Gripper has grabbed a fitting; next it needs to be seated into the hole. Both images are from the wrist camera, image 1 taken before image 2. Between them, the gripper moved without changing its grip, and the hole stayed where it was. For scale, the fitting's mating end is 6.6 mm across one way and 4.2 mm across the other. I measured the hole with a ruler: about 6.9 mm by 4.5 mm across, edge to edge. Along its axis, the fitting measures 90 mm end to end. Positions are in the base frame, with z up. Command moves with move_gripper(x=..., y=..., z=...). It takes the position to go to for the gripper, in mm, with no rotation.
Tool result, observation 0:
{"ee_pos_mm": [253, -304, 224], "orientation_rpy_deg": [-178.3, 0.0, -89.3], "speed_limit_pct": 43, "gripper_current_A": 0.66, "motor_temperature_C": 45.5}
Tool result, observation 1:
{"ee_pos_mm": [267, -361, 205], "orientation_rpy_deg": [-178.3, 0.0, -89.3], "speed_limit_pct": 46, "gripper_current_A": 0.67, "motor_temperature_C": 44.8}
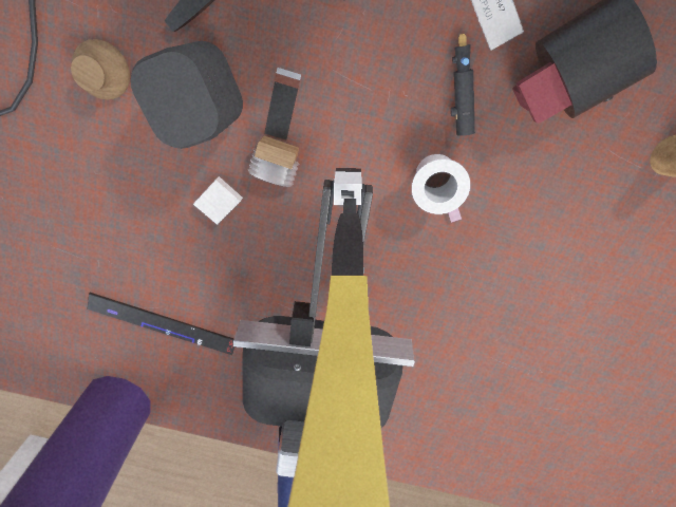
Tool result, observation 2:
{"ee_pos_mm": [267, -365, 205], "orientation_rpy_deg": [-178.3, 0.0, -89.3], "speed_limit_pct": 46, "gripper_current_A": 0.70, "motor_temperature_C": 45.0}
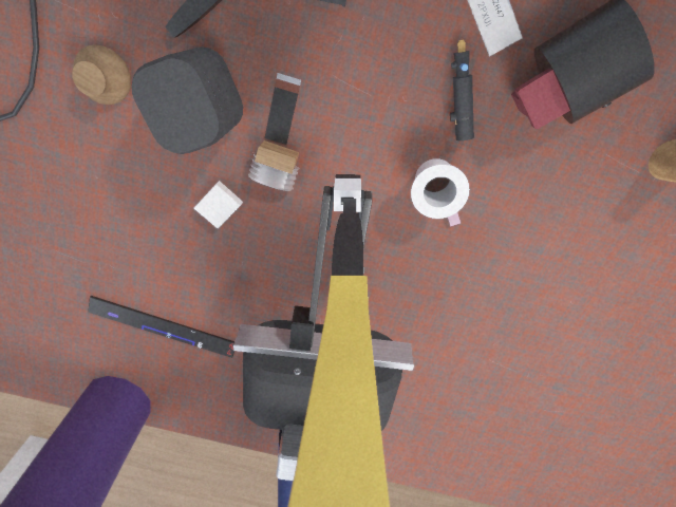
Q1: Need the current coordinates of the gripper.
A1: [267, -365, 205]
